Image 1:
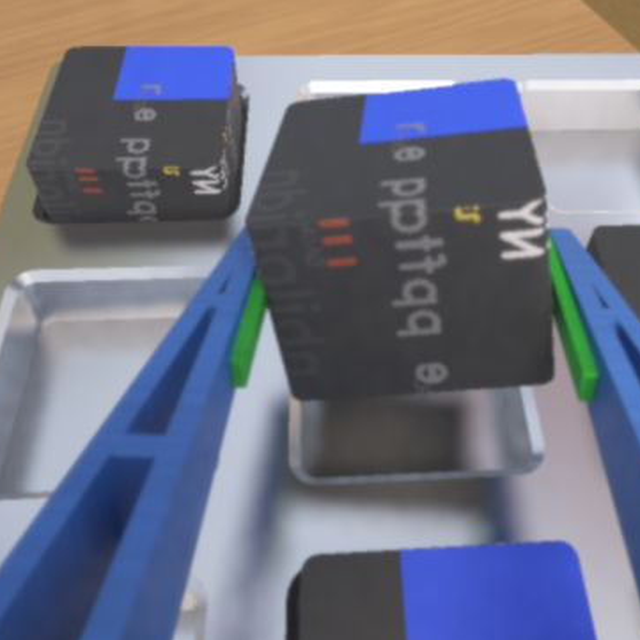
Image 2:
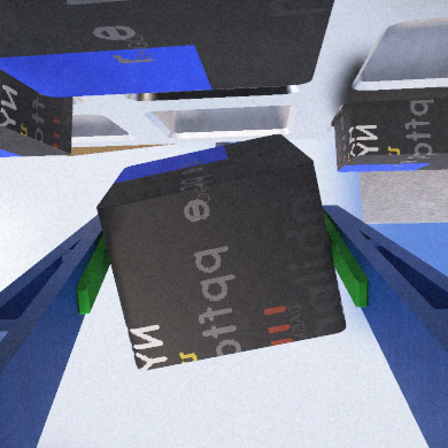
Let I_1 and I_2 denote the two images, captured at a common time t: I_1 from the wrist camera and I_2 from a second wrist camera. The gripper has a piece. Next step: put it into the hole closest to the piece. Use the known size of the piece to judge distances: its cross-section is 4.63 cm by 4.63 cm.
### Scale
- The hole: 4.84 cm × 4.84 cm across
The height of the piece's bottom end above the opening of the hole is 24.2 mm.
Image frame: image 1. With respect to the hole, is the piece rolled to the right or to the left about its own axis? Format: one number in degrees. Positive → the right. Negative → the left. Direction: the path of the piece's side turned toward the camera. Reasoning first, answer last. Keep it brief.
Across its leading end, its midline runs from (306, 314) to (538, 295)
Matched to the hole, that would run from (305, 321) to (536, 288)
So it's rolled about 5° to the left
=> -5

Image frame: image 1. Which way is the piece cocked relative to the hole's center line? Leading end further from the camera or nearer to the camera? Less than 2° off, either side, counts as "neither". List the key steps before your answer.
If it were straight, the piece would be seen about 32° from end-on
It's seen about 50° from end-on
Its tail end leans 50 - 32 = 18° further from the camera, so its leading end points nearer to the camera
=> Nearer

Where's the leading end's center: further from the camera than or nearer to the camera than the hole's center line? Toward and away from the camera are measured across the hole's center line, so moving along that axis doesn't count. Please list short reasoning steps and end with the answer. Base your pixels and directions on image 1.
Image 1: leading end at (420, 305), hole at (409, 358)
Image 2: leading end at (202, 165), hole at (202, 72)
Let g be the gap along the axis, d the offset away from image 1's camera, and s the offset to the right in image 1
s ≈ 0.6 mm
In image 1 it looks 10.4 mm out along the axis: 0.47 g + 0.88 d = 10.4
In image 2 it looks 22.7 mm out along the axis: 0.95 g + 0.3 d - 0.03 s = 22.7
Solving: g = 24.3 mm, d = -1.1 mm
=> Nearer

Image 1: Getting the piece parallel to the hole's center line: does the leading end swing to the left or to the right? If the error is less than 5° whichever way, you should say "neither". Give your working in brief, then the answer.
Leading end at (420, 305)
30 mm back along its center line: (401, 174)
If it were straight, that would be at (435, 210)
The difference has a component of 40.6 px to the left
At about 5.75 px/mm, that's 40.6 / 5.75 = 7.1 mm
Its tail end leans asin(7.1 / 30) = 14° that way, so its leading end points to the right
=> Left
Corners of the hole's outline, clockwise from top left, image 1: (300, 270), (497, 264), (538, 464), (298, 475)
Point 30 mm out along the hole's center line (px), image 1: (420, 283)
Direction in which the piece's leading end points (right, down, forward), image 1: [0.14, 0.88, 0.46]
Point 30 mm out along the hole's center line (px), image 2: (204, 189)
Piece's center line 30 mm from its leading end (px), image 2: (228, 278)
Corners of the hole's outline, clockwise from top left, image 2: (80, 46), (305, 30), (294, 92), (134, 100)
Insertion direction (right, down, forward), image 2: [-0.01, -0.98, 0.20]
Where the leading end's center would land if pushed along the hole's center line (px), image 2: (200, 71)
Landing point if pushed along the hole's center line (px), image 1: (411, 363)
